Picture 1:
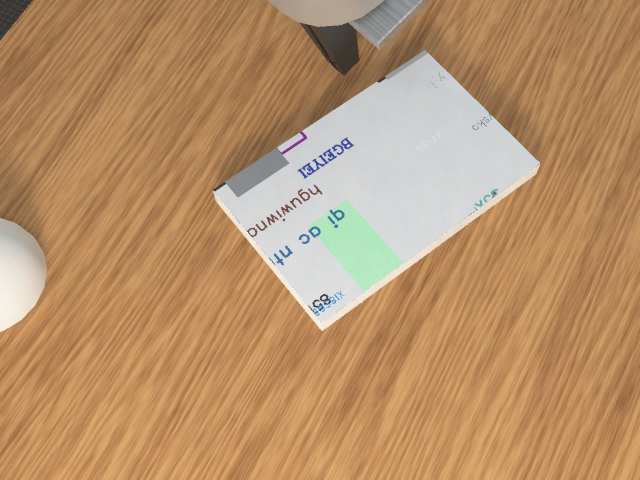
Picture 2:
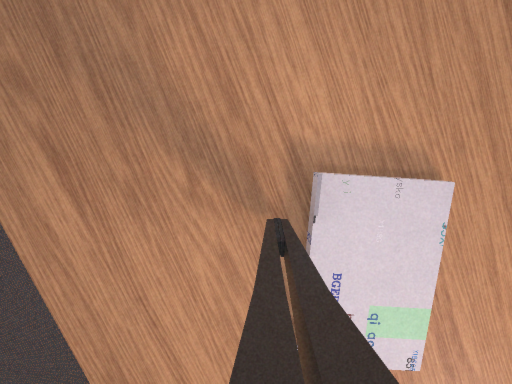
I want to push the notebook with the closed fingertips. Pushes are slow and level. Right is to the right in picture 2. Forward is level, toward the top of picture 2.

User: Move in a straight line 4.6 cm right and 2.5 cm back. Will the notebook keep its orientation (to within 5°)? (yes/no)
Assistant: yes
